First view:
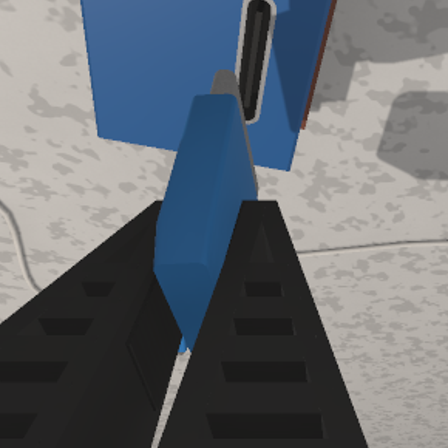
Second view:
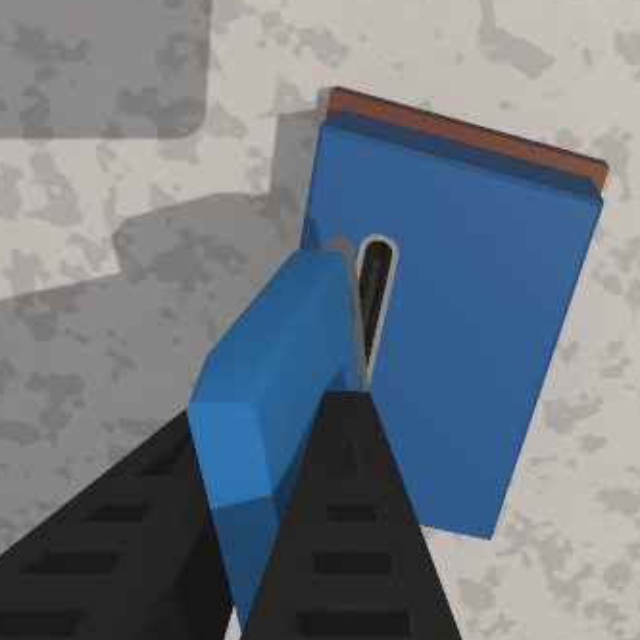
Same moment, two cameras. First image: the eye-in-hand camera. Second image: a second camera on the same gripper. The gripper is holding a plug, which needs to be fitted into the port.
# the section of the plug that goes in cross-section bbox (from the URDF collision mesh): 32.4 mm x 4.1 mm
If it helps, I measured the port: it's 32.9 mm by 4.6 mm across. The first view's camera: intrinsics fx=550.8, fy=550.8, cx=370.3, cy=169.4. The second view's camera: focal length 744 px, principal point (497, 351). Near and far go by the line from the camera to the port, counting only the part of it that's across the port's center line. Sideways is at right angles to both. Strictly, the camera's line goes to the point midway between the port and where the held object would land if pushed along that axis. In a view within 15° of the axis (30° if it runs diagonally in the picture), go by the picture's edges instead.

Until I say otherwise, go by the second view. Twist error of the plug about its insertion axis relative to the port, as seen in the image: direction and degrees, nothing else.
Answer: counterclockwise 15°
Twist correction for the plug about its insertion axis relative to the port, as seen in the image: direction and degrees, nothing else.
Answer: clockwise 15°
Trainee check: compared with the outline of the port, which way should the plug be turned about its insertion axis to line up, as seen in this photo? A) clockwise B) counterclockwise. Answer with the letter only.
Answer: A
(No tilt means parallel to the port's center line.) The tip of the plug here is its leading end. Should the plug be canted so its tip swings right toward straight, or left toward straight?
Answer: Left
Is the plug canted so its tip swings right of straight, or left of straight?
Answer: Right
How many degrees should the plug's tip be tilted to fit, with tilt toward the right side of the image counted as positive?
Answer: -2°
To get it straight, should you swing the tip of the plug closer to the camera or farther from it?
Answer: farther
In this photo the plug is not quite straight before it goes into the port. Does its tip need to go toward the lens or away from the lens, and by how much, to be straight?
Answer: Away from the lens, 6°
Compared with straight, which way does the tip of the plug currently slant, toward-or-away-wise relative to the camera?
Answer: Toward the camera
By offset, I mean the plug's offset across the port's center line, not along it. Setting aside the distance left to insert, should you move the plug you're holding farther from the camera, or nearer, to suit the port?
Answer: Farther
